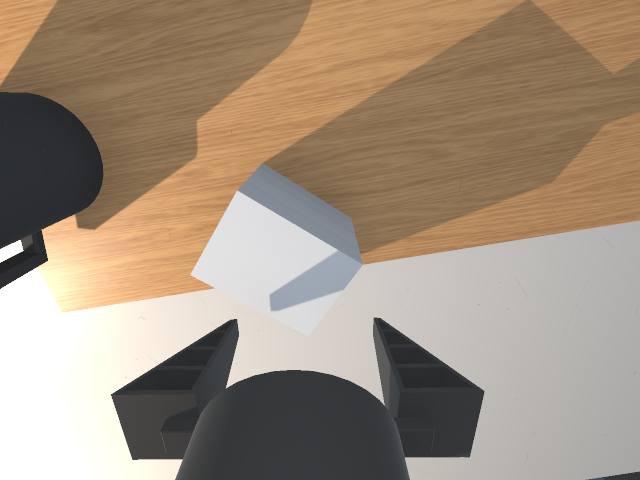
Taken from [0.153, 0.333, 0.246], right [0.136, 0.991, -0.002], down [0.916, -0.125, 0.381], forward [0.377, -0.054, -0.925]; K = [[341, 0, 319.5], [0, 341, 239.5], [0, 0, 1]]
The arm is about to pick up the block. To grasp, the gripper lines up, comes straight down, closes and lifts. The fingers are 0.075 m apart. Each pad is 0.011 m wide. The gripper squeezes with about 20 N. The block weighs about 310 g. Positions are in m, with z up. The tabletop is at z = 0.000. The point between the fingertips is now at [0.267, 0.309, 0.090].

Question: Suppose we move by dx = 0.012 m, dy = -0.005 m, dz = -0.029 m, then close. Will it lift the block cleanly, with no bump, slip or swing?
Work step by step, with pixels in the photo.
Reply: Open fingertips: [244, 315] and [360, 314]
Their height above the table: 0.060 m
Way in: clear.
The fingers overlap it by 0.020 m from their tips.
They meet a corner or a slope.
That's too steep for friction to hold.
Answer: No

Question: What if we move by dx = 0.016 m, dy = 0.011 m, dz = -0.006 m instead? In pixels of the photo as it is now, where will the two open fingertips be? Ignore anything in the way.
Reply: [264, 340] and [392, 339]

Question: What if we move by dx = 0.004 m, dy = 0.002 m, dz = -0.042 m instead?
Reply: [256, 292] and [367, 291]
